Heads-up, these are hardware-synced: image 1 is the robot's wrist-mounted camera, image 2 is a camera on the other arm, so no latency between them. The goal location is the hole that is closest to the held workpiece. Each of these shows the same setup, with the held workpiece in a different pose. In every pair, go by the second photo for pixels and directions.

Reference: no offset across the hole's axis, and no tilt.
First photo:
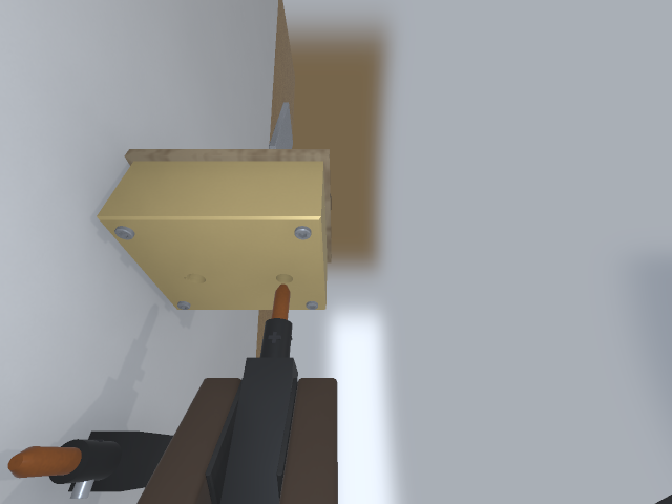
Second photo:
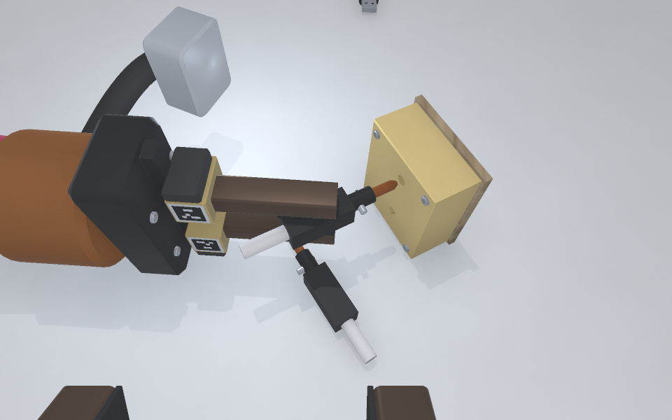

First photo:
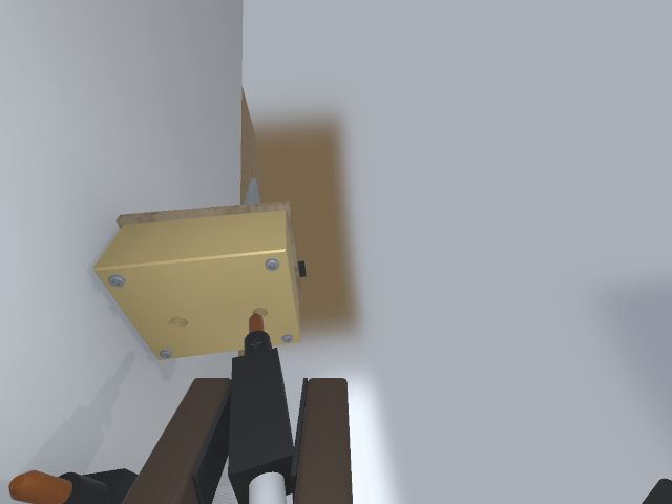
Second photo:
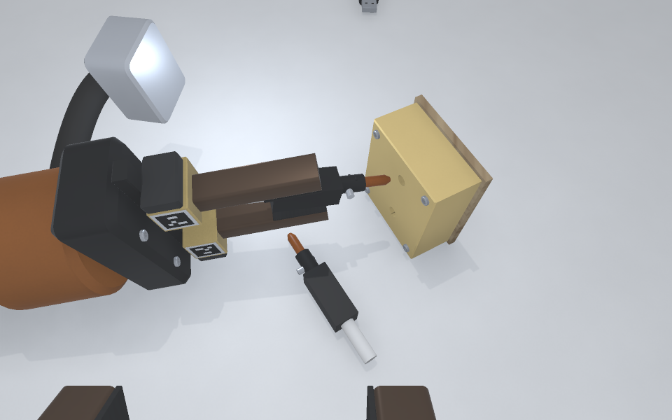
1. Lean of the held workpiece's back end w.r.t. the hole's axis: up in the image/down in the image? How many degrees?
Up, 15.9°
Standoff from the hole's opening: 4.6 mm
